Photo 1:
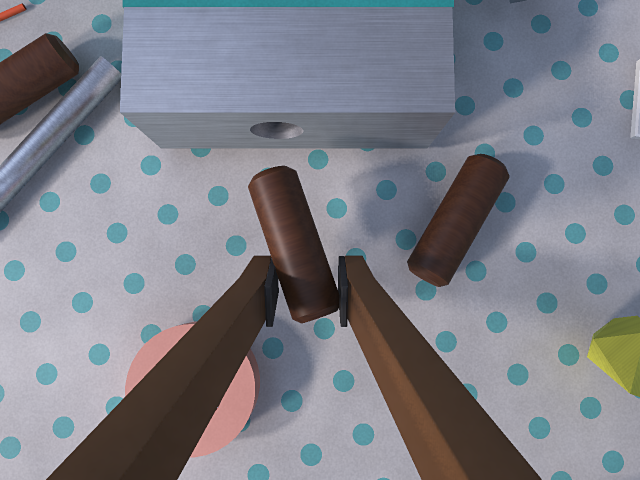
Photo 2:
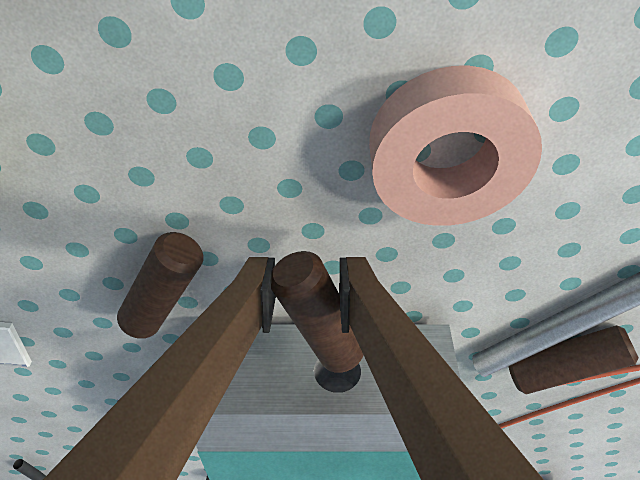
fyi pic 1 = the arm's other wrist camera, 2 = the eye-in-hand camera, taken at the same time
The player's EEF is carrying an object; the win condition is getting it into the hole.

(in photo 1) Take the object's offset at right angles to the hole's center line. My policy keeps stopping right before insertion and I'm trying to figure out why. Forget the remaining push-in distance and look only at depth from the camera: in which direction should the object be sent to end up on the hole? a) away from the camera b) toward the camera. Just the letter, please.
a

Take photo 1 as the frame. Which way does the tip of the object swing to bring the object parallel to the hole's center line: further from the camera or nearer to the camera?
nearer

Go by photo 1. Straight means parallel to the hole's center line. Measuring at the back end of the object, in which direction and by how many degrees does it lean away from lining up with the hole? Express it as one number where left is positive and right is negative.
-19°

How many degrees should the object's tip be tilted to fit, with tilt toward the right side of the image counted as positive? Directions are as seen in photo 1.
19°
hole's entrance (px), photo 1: x=276, y=130
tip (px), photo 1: x=270, y=173
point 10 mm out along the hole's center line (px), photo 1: x=276, y=163
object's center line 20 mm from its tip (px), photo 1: x=291, y=236
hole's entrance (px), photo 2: x=337, y=370
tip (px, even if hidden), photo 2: x=343, y=353
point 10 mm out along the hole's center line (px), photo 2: x=338, y=355
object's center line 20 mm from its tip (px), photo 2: x=323, y=320
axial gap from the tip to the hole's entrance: 13 mm
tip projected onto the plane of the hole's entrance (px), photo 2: x=342, y=374
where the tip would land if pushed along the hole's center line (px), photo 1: x=270, y=129
